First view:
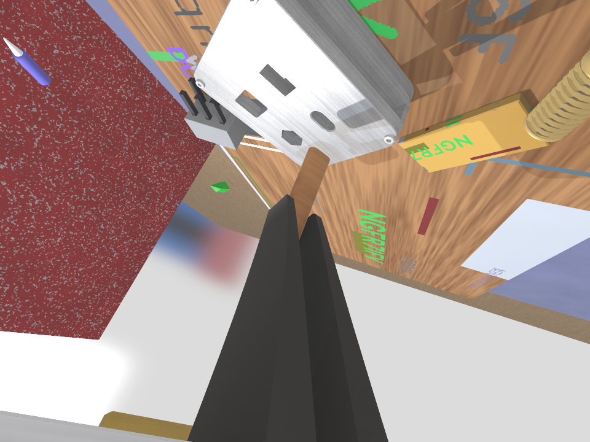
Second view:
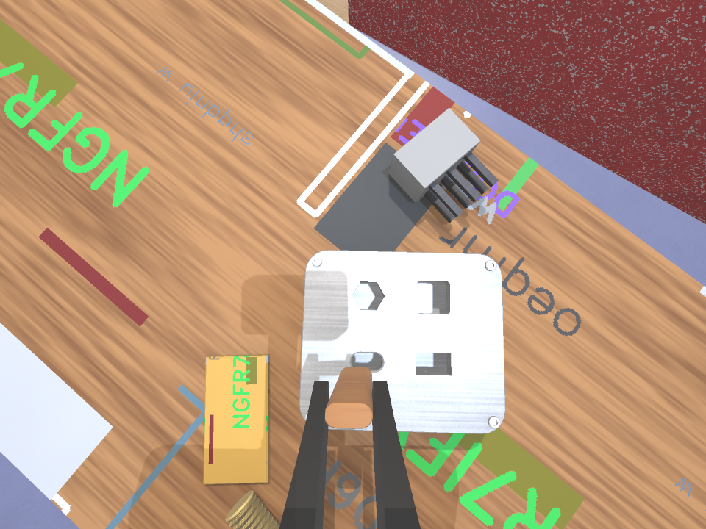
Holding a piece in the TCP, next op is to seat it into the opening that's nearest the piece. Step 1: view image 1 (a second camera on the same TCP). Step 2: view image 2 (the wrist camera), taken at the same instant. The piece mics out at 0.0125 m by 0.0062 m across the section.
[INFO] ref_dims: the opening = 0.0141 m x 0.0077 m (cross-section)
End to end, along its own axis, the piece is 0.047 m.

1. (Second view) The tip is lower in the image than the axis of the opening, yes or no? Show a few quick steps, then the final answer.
Tip at [356, 375], opening at [367, 361]
Gap along the axis ≈ 17.2 mm
Pushed straight in, it lands at [356, 366]
Its miss has a component of 4.5 px toward the bottom of the picture
Scale that way ≈ 2.31 px/mm
Offset = 4.5 / 2.31 = 1.9 mm
=> yes

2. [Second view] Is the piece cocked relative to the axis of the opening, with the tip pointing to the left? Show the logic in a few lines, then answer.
Tip at [356, 375]
30 mm back along its center line: [351, 397]
If it were straight, that would be at [356, 397]
The difference has a component of 4.5 px to the left
At about 3.29 px/mm, that's 4.5 / 3.29 = 1.4 mm
Its rear end leans asin(1.4 / 30) = 3° that way, so its tip points to the right
=> no

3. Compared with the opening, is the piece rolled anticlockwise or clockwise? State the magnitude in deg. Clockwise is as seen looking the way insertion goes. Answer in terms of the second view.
1 degree anticlockwise

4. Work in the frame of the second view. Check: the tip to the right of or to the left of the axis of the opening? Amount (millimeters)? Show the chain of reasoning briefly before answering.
Tip at [356, 375], opening at [367, 361]
Gap along the axis ≈ 17.2 mm
Pushed straight in, it lands at [356, 366]
Its miss has a component of 11.0 px to the left
Scale that way ≈ 2.25 px/mm
Offset = 11.0 / 2.25 = 4.9 mm
=> 4.9 mm left
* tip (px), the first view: [319, 154]
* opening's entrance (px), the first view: [322, 121]
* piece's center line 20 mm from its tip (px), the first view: [305, 189]
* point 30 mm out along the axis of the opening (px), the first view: [299, 170]
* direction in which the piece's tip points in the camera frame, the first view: [0.36, -0.89, 0.27]
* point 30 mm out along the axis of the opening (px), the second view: [370, 377]
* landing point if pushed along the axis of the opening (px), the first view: [332, 126]
